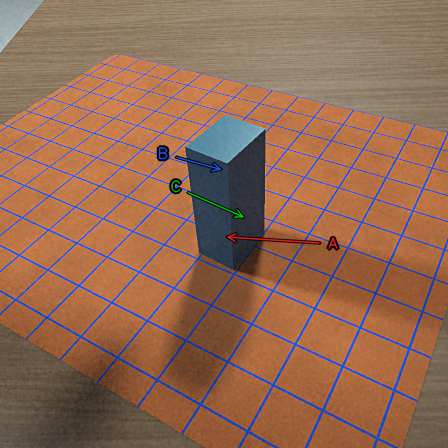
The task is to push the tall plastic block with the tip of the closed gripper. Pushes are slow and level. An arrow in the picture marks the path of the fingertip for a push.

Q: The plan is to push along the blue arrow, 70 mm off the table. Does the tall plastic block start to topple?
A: Yes
